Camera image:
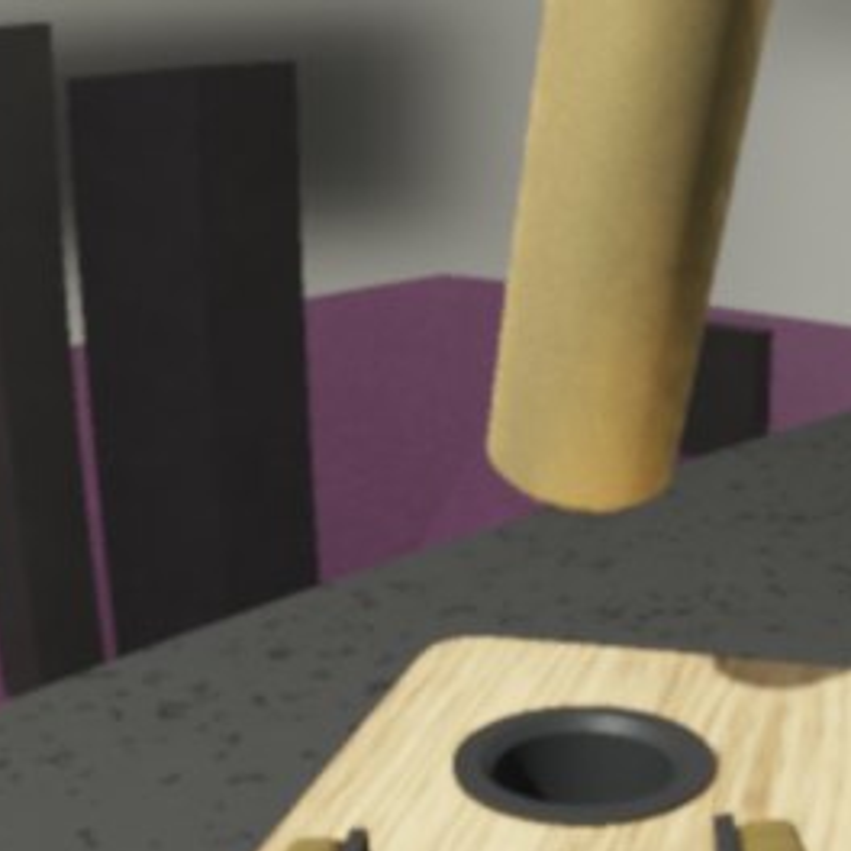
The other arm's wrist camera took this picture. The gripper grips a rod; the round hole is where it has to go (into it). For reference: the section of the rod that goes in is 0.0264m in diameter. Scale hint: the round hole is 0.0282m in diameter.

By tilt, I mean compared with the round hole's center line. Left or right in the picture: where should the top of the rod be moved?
Left
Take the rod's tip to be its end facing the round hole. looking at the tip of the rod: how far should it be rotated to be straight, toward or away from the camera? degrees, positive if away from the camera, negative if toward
-19°
